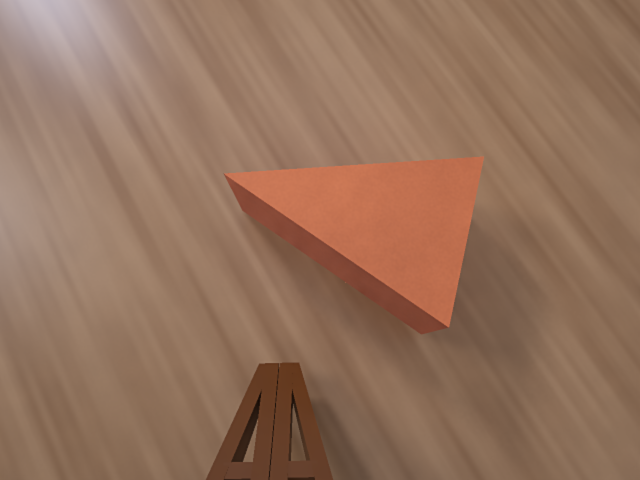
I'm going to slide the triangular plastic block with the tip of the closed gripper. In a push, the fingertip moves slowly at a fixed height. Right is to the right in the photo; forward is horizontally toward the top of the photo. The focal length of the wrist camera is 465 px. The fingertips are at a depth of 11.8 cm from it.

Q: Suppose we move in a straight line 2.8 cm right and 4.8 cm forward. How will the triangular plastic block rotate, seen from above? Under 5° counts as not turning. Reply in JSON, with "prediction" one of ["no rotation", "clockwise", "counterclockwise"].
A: {"prediction": "clockwise"}

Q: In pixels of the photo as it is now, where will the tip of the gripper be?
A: (384, 190)

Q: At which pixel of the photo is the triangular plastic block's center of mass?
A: (376, 232)
